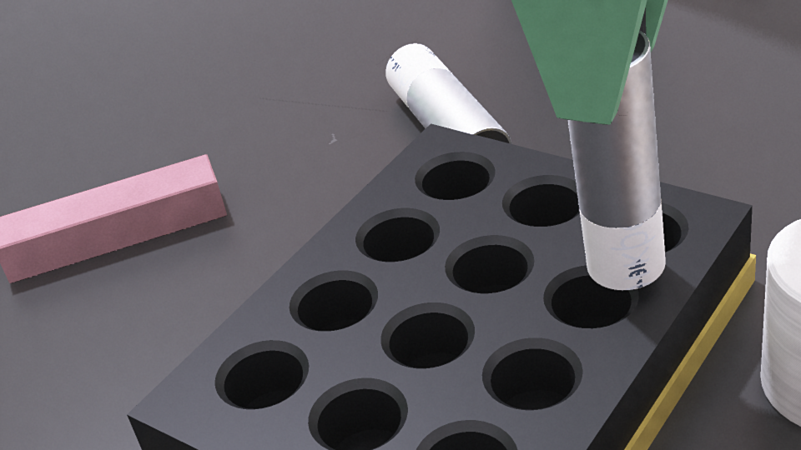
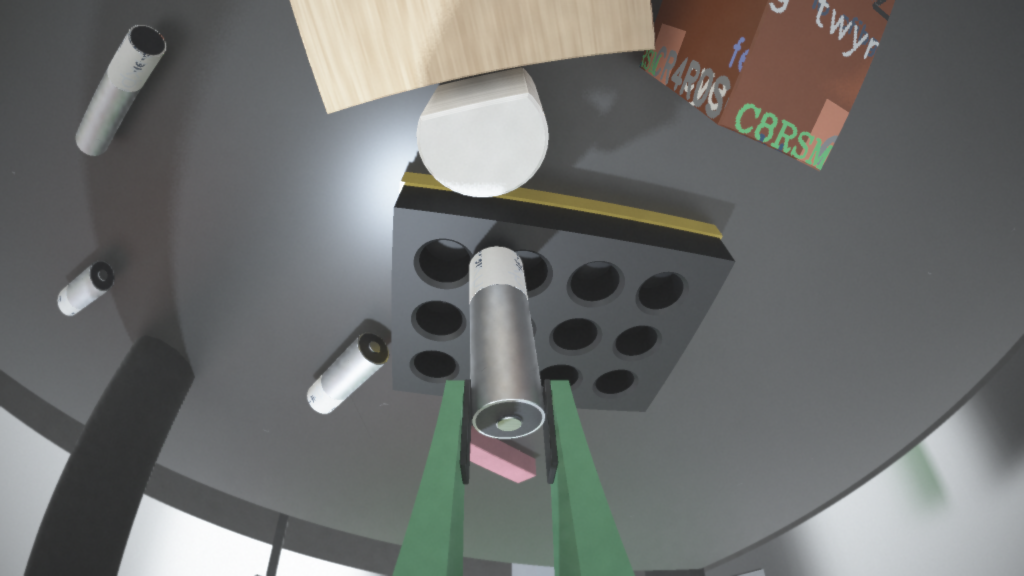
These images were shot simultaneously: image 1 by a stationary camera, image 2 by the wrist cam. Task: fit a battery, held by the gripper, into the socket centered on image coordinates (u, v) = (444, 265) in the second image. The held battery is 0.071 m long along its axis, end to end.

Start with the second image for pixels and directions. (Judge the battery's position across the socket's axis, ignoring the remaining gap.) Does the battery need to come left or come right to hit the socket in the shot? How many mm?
Left, 21 mm
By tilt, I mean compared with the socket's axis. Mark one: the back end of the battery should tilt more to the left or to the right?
left
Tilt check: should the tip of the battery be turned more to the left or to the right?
right
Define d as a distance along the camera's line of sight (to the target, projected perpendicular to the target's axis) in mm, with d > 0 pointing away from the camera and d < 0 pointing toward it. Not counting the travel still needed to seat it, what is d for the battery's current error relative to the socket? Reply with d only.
-4
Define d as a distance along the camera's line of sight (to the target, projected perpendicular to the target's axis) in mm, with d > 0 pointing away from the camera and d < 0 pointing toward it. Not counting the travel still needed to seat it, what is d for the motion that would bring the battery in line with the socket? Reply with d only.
4
